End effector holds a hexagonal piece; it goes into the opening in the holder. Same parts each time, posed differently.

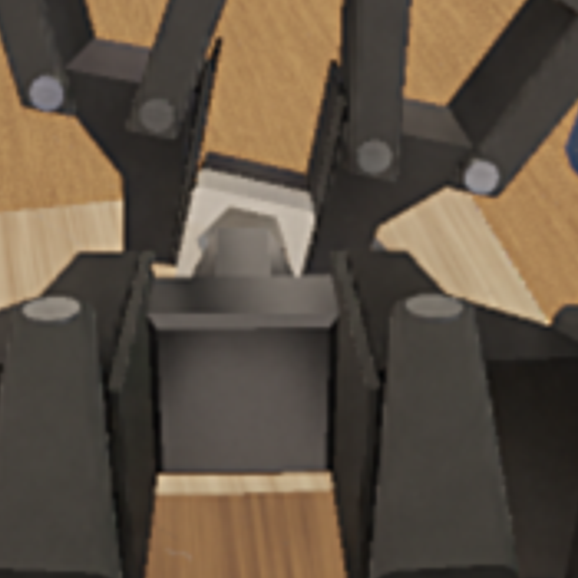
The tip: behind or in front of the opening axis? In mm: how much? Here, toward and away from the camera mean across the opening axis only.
0 mm
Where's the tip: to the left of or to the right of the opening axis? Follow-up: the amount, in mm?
0 mm
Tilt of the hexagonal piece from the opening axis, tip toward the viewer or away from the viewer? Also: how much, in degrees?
2 deg toward
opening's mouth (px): x=243, y=250
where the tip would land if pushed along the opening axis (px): x=243, y=251

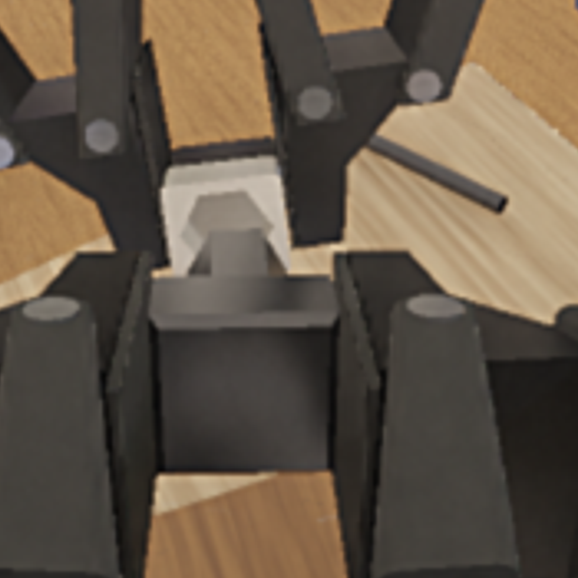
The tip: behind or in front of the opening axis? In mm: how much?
1 mm behind
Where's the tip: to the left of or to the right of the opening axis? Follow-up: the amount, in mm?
1 mm right
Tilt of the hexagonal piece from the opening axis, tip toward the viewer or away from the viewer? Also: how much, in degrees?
0 deg
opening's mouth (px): x=226, y=231
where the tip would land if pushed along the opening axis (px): x=237, y=240
